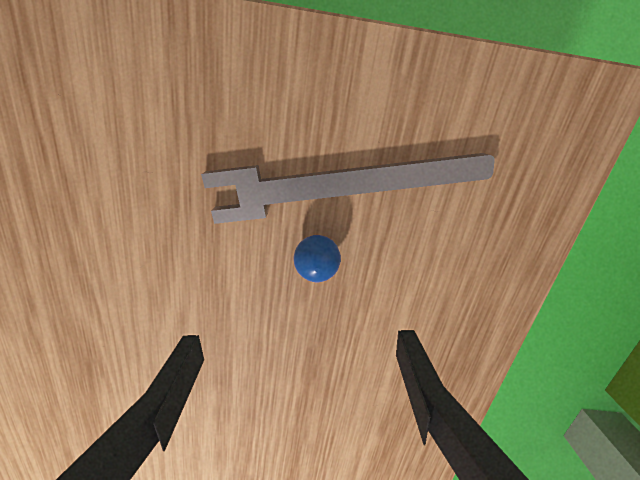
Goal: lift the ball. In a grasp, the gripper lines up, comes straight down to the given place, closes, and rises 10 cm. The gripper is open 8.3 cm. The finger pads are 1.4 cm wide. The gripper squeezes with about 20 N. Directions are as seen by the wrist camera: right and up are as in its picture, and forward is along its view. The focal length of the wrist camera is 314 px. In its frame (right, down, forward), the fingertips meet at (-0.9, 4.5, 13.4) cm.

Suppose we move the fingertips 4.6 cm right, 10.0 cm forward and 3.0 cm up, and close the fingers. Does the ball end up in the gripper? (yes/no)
no

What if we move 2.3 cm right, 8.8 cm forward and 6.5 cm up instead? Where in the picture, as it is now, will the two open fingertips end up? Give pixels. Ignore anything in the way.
(281, 213) and (399, 210)

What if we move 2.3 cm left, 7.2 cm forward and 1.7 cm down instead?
(207, 335) and (334, 332)

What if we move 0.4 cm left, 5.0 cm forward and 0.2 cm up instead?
(227, 315) and (369, 312)

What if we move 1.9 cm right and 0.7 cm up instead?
(246, 330) and (440, 325)
